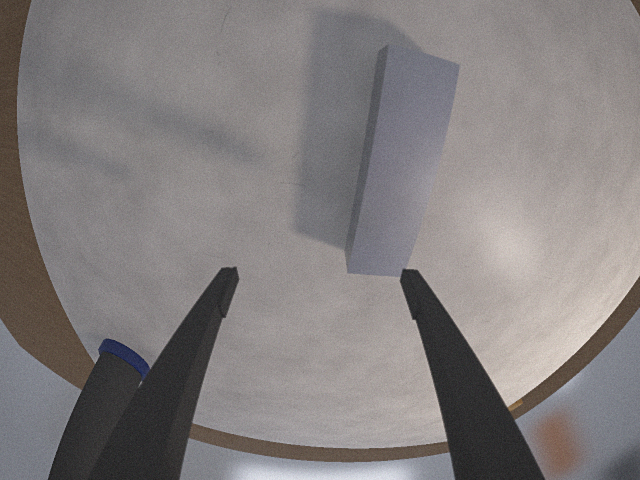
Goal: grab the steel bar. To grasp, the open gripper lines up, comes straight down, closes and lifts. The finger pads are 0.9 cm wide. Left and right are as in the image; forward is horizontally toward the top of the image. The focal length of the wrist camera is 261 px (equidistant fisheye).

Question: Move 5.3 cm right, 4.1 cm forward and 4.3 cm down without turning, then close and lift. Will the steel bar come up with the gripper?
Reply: Yes.

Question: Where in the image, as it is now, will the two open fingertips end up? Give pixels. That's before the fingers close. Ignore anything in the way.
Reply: (341, 168) and (470, 177)

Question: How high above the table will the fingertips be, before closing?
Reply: 1.3 cm
